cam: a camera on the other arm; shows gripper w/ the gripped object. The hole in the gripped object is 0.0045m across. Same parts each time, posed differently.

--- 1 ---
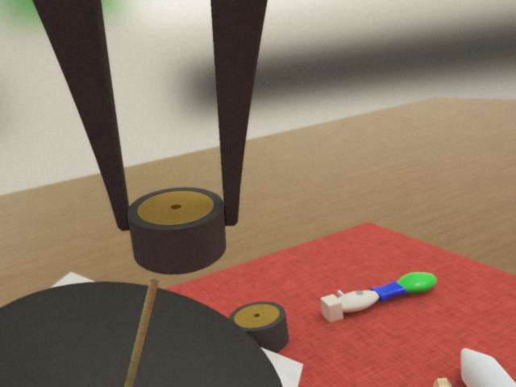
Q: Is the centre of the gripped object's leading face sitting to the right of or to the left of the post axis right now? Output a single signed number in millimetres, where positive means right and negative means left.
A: 8
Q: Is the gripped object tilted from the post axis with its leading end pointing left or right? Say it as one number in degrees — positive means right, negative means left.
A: 18

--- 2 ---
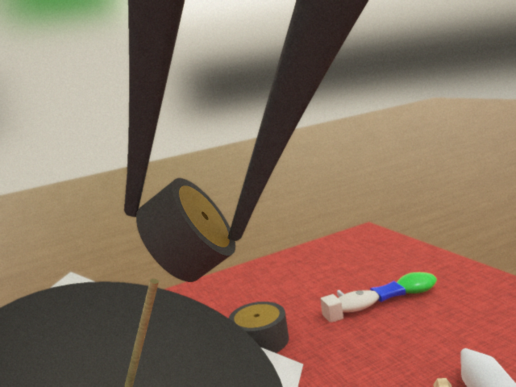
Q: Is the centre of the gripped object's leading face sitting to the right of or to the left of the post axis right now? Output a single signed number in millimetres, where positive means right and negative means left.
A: 2
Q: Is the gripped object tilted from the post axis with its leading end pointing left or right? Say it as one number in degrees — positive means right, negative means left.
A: -34

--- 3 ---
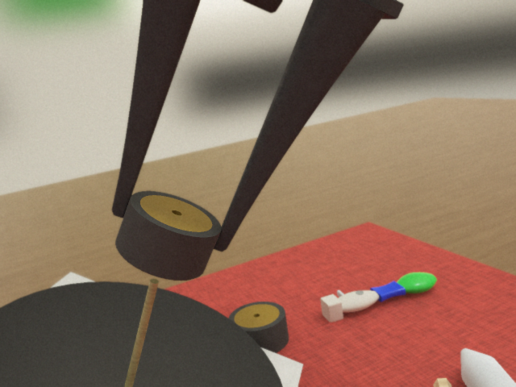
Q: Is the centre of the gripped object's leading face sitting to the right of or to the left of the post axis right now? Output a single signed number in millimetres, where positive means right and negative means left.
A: 0
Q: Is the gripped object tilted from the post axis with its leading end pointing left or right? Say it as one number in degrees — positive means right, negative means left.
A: -6

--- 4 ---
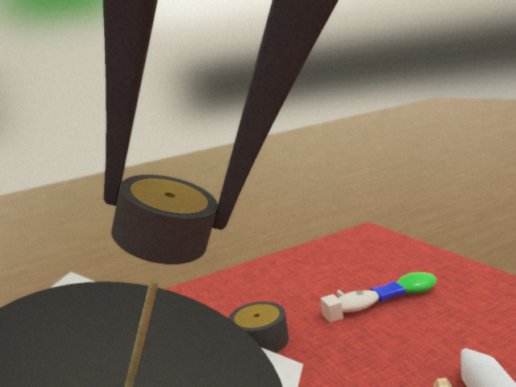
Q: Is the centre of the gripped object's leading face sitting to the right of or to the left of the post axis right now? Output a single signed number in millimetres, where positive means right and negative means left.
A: -2
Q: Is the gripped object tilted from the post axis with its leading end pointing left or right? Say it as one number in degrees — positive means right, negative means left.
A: 0

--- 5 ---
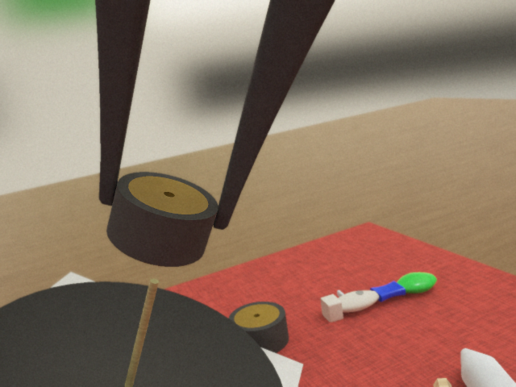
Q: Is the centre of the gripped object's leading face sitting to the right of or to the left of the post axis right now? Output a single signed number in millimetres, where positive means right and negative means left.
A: -3
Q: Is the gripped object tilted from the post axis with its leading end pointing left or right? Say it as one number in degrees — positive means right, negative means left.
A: -2

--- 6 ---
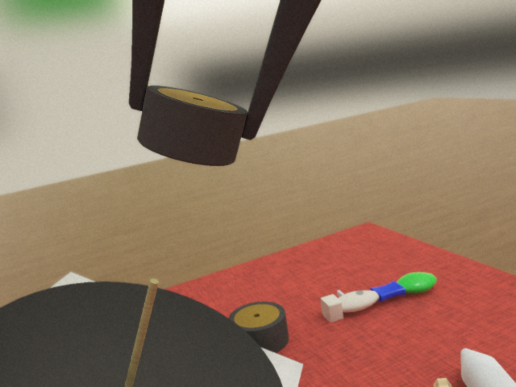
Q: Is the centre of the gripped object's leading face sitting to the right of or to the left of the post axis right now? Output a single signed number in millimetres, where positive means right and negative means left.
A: 0
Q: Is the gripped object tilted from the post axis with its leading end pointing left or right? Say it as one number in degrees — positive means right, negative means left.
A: 1

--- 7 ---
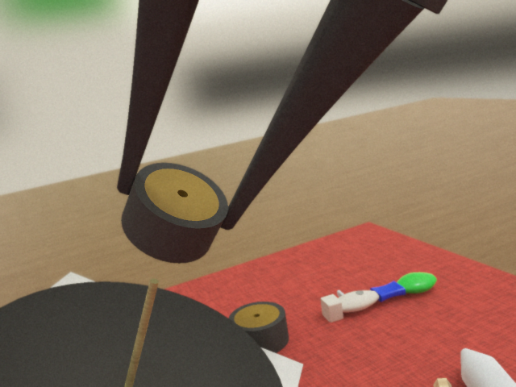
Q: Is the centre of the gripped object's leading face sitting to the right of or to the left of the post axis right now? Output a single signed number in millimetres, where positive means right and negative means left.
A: 0
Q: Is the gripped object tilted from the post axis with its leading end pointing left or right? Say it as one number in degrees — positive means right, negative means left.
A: -7

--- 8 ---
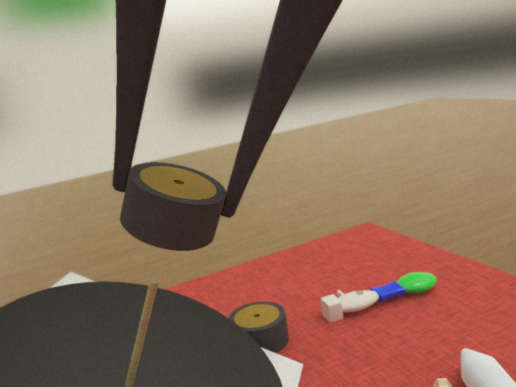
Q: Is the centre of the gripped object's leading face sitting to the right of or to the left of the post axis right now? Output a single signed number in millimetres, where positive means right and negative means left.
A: 0
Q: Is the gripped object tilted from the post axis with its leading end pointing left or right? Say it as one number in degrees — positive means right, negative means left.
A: 0
